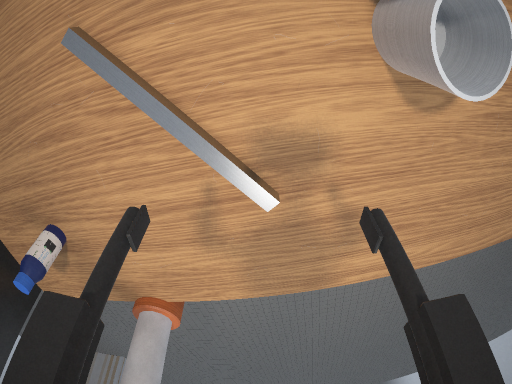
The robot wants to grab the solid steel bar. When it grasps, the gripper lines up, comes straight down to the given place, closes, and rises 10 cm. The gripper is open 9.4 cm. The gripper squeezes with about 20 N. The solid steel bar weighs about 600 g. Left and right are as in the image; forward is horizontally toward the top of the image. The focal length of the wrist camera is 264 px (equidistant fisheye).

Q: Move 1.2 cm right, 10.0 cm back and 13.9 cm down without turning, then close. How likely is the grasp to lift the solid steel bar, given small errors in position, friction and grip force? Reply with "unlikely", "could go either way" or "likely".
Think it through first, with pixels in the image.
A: Open fingertips: (223, 206) and (310, 206)
Their height above the table: 0.7 cm
Way in: clear.
The fingers overlap it by 0.9 cm from their tips.
They meet a corner or a slope.
That's too steep for friction to hold.
Answer: unlikely
